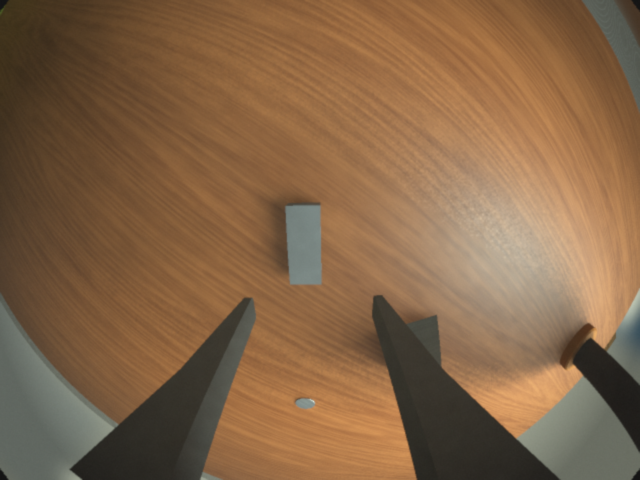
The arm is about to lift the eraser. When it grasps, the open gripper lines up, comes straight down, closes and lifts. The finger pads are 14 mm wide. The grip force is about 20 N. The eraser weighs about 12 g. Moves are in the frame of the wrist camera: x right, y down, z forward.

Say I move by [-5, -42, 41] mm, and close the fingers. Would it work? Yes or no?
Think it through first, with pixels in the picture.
Open fingertips: [262, 231] and [353, 228]
Their height above the table: 5 mm
Way in: clear.
The fingers overlap it by 7 mm from their tips.
Width at the pads: 22 mm
Once gripped, the pads press on it head-on.
Weight: about 12 g
Center of mass: [304, 244], 10 mm horizontally from the middle of where it's gripped
The pads can hold that.
Answer: Yes

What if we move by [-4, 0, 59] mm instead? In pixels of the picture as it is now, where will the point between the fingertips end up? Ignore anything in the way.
[309, 286]

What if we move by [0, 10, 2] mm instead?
[313, 324]

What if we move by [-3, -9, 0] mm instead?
[306, 291]

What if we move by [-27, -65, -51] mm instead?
[226, 145]

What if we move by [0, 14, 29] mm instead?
[314, 316]

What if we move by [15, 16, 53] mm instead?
[335, 308]

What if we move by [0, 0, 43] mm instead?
[314, 290]
